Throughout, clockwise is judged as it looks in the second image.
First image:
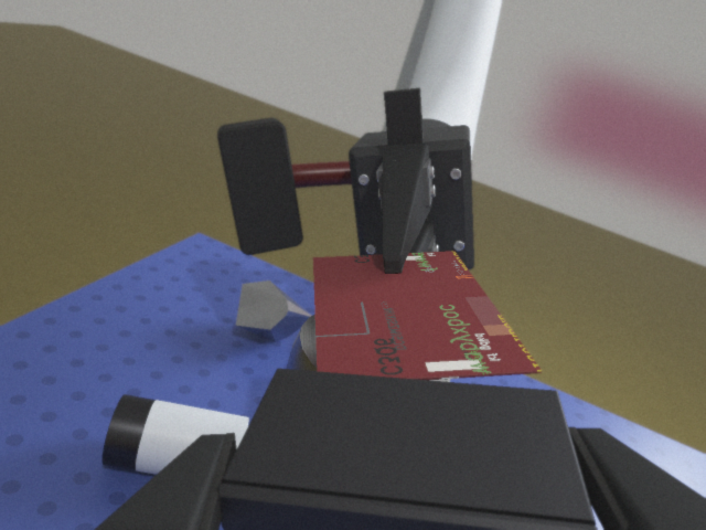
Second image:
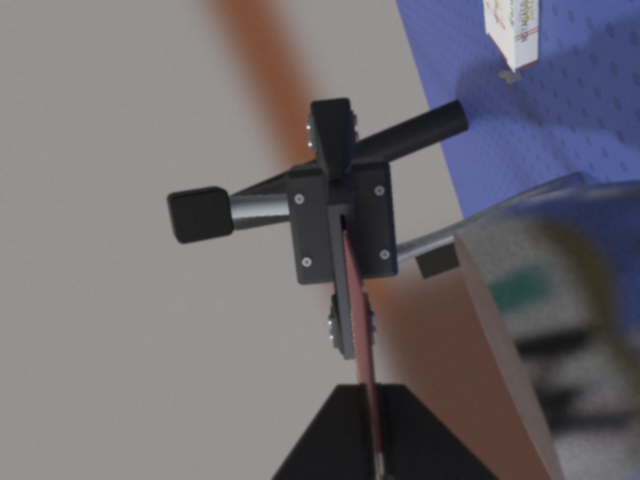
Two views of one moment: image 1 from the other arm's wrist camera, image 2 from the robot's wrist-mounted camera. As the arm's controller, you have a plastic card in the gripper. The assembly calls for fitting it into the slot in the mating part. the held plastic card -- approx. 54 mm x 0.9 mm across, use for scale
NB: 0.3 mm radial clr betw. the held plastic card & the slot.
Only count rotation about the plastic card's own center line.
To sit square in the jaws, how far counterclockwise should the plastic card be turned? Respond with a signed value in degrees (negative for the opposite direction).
-5
